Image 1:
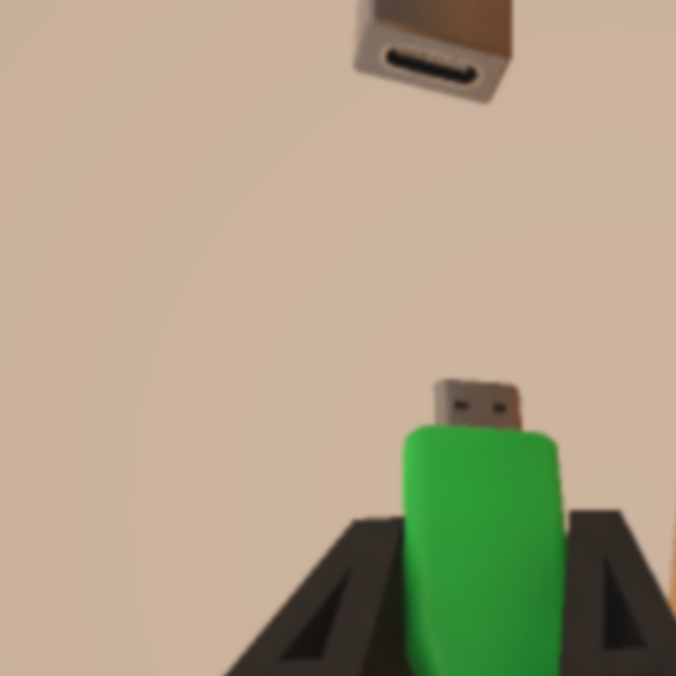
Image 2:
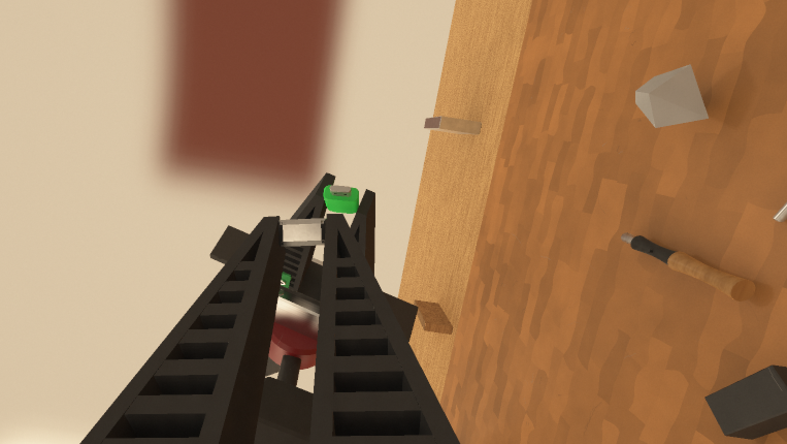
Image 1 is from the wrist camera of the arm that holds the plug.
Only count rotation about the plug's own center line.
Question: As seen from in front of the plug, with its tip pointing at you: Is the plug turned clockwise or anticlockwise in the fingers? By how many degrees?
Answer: Anticlockwise, 17 deg

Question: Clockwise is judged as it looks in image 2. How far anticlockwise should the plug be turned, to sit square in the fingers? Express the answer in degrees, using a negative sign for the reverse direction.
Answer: -17
